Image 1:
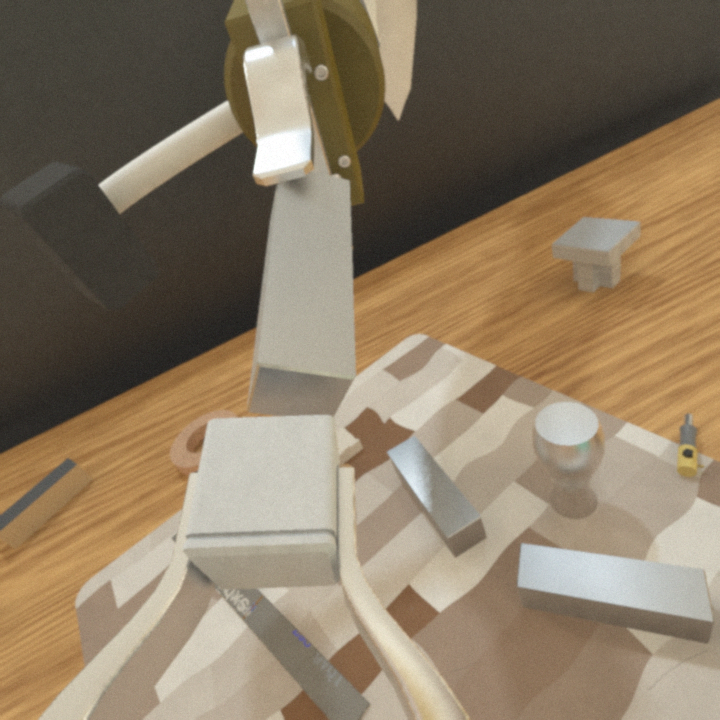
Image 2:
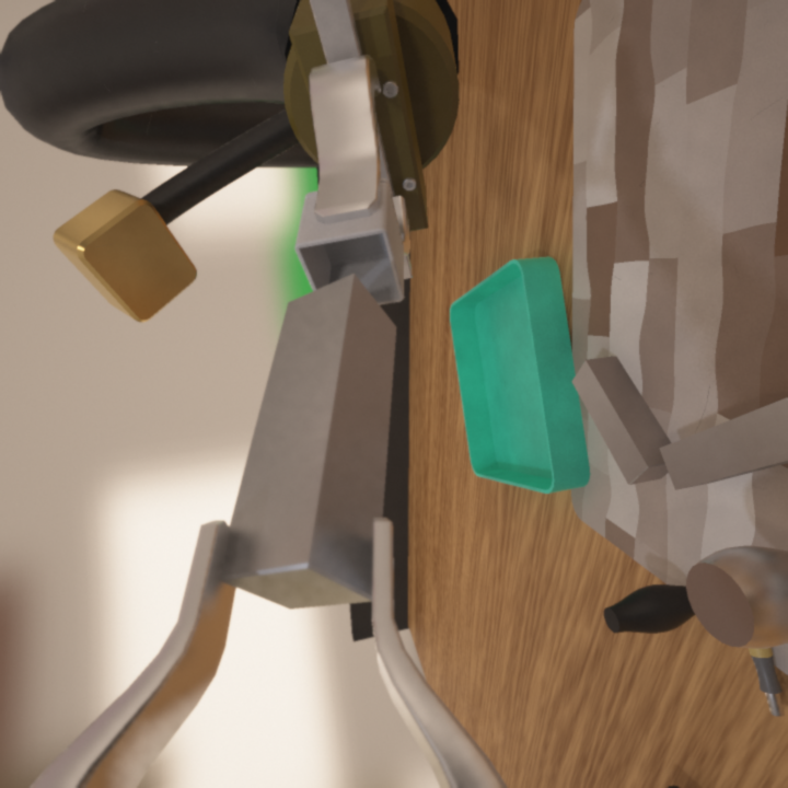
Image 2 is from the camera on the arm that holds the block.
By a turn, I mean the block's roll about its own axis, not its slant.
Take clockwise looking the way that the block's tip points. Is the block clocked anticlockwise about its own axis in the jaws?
Yes
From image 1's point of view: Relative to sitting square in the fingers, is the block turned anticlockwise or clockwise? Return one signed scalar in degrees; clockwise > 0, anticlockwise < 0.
30
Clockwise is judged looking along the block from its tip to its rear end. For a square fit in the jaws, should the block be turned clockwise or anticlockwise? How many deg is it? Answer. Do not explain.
30 deg anticlockwise
